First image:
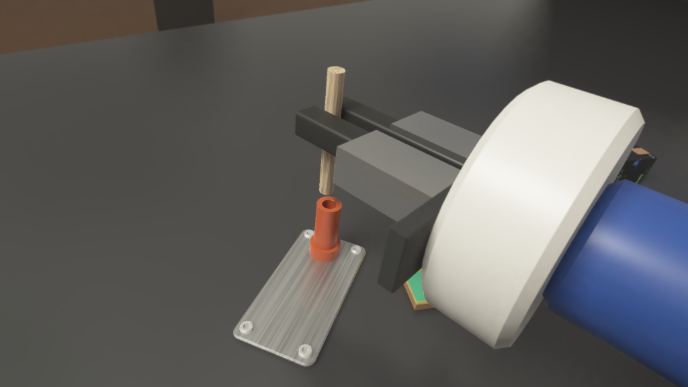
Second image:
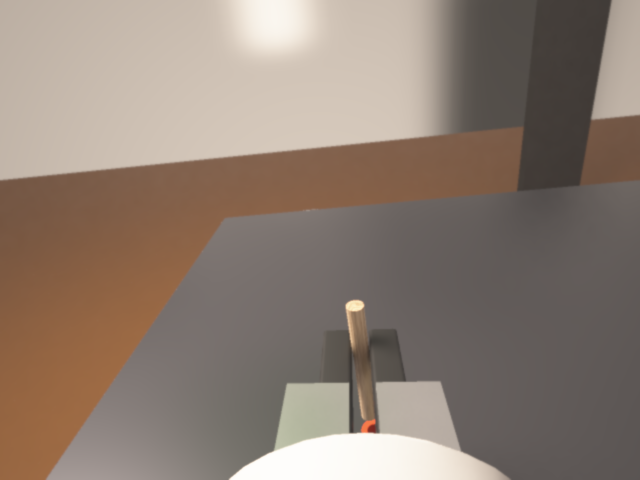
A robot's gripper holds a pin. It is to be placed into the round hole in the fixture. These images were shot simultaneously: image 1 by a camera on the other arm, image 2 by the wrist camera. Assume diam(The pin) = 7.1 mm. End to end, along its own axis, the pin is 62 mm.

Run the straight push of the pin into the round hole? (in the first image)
No. Tilt the pin's back end 3° away from the camera, pivoting on its leading end. Move the pin 2.2 mm right and 1.1 mm away from the camera. Then slide it straight in.
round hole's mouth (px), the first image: (329, 204)
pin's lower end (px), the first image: (326, 190)
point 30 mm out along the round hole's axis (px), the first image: (334, 153)
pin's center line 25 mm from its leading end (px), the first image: (329, 147)
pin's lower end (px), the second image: (369, 414)
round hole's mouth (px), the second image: (375, 430)
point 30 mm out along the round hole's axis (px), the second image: (372, 382)
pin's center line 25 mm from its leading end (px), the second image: (364, 374)
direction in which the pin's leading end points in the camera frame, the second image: [0.15, 0.89, 0.43]
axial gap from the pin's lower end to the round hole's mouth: 9.2 mm
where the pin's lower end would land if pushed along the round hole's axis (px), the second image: (370, 428)
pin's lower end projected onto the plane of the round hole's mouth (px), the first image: (324, 204)

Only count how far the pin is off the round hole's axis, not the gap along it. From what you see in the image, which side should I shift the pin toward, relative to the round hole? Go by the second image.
The right

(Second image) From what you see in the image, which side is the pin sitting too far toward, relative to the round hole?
The left

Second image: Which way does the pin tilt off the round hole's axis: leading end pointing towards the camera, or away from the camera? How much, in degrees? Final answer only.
1° away
